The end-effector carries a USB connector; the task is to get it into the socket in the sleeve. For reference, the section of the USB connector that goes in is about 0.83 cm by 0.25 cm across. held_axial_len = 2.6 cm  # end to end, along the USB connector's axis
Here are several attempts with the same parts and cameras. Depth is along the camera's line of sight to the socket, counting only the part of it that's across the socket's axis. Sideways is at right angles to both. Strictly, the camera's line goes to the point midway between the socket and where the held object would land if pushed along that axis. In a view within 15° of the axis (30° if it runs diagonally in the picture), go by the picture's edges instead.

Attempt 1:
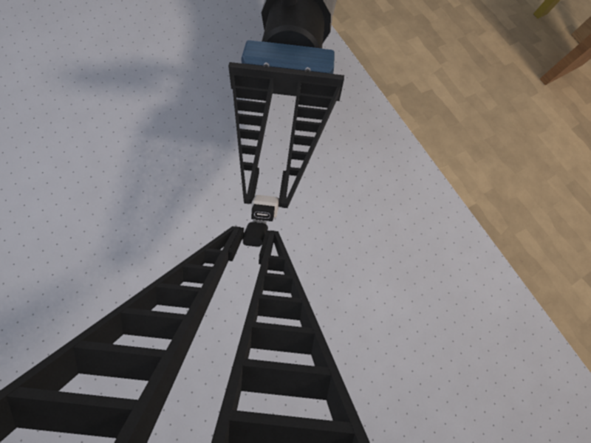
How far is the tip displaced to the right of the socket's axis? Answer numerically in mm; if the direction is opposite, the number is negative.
0.0
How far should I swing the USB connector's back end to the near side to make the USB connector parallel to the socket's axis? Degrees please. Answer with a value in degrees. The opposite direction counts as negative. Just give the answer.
0.0
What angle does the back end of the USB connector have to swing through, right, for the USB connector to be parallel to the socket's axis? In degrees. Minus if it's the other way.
0.0
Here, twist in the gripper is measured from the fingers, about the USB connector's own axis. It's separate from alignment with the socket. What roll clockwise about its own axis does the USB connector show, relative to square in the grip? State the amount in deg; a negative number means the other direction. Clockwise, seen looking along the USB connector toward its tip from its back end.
0.0
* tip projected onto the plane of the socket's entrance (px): [262, 215]

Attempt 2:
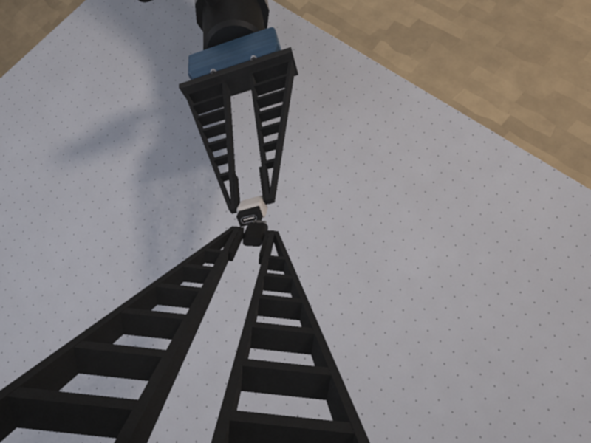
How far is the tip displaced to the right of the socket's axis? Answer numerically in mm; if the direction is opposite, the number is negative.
6.5
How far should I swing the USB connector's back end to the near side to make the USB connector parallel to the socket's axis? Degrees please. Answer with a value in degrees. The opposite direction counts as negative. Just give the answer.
-2.1
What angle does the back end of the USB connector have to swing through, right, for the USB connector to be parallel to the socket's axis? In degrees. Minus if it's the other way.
1.6
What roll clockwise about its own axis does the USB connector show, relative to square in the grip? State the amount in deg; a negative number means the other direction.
-4.3
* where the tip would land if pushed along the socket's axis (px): [260, 219]

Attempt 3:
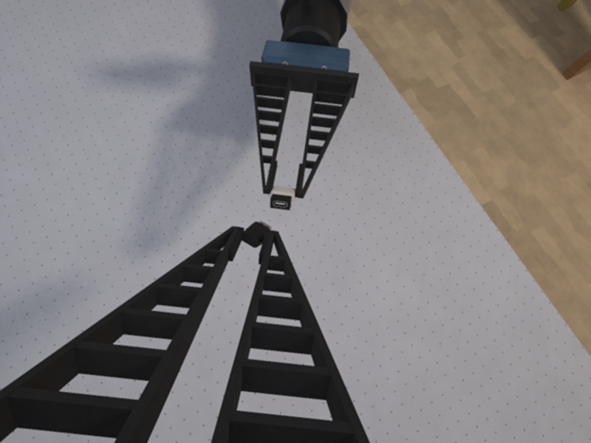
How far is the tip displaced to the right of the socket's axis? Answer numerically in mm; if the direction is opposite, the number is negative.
-3.6
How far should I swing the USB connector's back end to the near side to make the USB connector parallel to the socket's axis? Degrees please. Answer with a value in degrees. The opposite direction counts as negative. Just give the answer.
-3.3
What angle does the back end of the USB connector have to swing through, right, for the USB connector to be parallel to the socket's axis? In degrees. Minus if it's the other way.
9.0
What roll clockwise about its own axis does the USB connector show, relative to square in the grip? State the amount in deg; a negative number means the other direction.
22.2
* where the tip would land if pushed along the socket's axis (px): [273, 206]

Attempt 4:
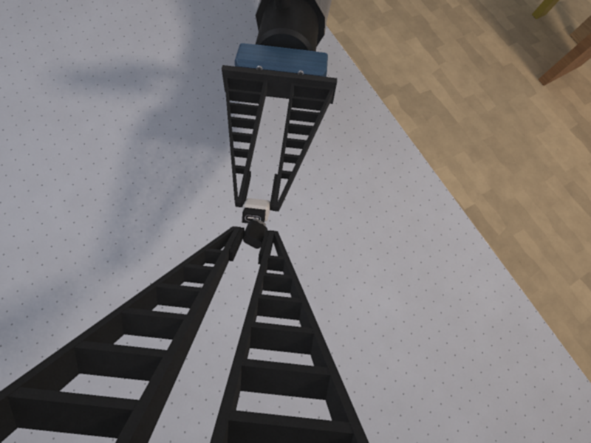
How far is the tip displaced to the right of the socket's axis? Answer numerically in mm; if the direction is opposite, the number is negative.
4.4
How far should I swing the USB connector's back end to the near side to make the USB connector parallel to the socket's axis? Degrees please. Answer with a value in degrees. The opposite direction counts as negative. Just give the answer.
0.0
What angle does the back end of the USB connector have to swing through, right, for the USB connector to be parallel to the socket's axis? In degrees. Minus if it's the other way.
0.0
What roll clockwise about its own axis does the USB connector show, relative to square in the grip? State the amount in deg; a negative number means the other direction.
24.7
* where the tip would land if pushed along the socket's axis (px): [262, 215]

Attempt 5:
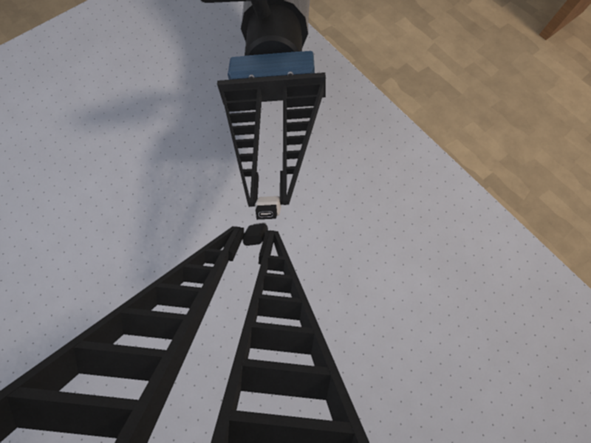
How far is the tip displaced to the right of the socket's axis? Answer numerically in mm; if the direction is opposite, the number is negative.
-1.3
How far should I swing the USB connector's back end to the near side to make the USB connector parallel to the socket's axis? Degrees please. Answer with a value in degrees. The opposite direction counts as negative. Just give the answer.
-5.0
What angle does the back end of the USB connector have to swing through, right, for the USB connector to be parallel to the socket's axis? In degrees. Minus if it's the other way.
1.7
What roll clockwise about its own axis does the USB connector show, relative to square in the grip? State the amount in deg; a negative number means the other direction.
-14.1
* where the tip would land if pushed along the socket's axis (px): [265, 208]

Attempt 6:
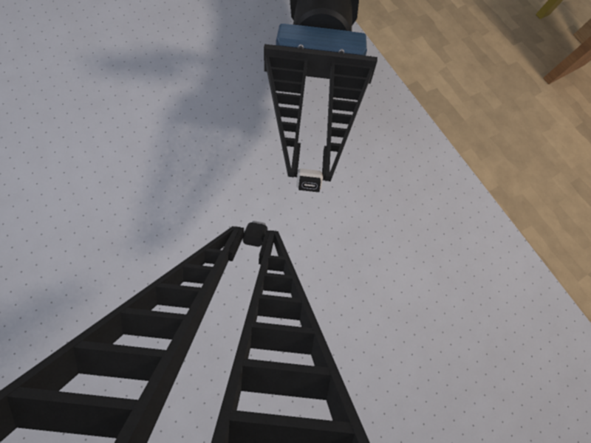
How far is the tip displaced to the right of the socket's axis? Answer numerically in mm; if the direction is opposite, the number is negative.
-25.1
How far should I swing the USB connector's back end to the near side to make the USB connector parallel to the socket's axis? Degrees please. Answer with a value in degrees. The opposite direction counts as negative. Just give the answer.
-2.1
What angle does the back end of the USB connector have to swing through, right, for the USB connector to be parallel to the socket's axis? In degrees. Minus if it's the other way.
-0.5
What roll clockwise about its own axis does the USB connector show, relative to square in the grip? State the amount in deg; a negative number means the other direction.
5.4
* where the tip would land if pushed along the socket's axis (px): [263, 210]

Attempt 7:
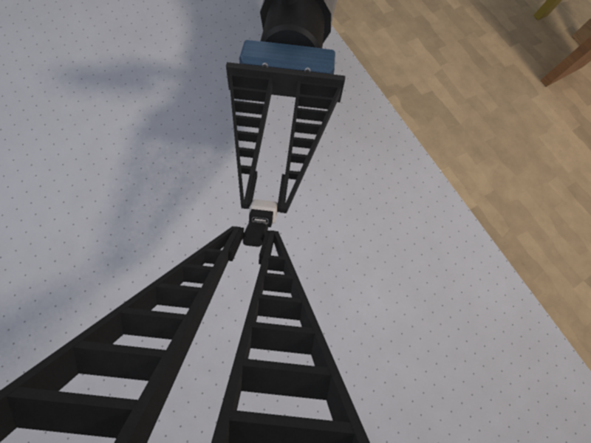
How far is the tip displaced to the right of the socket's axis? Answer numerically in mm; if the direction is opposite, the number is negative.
0.0
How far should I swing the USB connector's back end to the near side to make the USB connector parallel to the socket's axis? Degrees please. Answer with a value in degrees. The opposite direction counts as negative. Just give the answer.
0.0
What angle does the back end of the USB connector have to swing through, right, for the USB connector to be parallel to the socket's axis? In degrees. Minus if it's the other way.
0.0
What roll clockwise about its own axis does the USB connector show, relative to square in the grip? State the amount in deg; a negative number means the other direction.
0.0
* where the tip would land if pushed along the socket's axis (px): [260, 220]

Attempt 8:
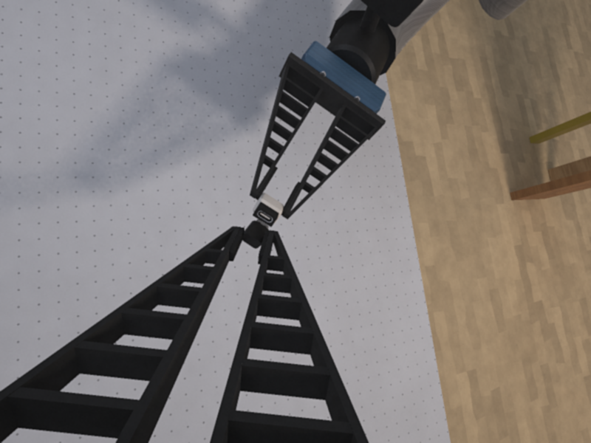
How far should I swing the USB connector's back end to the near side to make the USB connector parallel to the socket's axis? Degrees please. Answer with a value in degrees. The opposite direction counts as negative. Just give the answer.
-0.9
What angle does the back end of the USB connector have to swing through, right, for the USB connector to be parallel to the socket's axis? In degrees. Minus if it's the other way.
4.4
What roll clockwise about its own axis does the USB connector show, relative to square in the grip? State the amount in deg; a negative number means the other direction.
27.9
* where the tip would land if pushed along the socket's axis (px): [264, 220]
